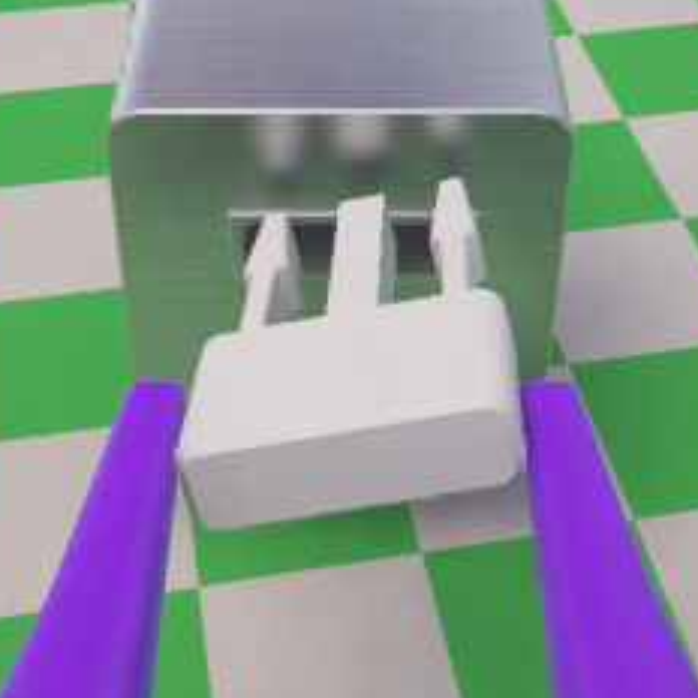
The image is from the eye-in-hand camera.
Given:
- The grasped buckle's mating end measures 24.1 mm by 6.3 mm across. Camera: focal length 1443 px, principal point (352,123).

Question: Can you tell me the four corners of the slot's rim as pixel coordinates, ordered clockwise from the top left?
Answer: (241,224), (466,224), (463,274), (244,273)
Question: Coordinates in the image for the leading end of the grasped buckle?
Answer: (368,221)
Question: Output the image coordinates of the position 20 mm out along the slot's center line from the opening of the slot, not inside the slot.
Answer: (354,379)
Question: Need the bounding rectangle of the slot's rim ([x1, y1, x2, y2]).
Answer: [241, 224, 466, 274]
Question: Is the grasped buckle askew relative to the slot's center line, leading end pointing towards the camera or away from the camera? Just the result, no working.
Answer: Away
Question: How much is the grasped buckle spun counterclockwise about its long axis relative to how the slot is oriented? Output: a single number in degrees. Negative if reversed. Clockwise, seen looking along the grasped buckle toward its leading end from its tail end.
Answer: 14
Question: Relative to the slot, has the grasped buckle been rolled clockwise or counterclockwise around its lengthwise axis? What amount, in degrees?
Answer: Counterclockwise, 14°
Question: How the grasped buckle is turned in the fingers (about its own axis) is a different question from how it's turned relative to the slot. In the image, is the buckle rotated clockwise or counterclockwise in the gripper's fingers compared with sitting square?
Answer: counterclockwise
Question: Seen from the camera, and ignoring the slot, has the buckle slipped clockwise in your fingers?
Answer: No
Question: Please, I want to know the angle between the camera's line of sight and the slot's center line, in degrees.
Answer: 41°
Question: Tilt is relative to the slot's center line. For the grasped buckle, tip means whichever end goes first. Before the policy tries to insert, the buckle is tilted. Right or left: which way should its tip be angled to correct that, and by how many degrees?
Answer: Left, 3 degrees
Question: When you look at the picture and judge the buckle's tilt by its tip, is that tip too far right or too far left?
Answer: The tip is too far right.
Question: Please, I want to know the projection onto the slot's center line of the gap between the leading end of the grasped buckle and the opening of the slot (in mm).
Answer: 3.6 mm
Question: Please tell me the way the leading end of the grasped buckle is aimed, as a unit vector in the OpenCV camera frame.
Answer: [0.05, -0.39, 0.92]
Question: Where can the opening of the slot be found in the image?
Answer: (353,249)
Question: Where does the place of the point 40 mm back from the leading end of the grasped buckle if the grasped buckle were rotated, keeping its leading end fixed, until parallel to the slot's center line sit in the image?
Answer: (372,522)
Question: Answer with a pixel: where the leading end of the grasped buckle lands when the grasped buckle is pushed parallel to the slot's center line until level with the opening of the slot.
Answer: (368,200)
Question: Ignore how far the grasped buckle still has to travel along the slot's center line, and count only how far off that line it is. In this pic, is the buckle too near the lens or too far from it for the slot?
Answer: Too near
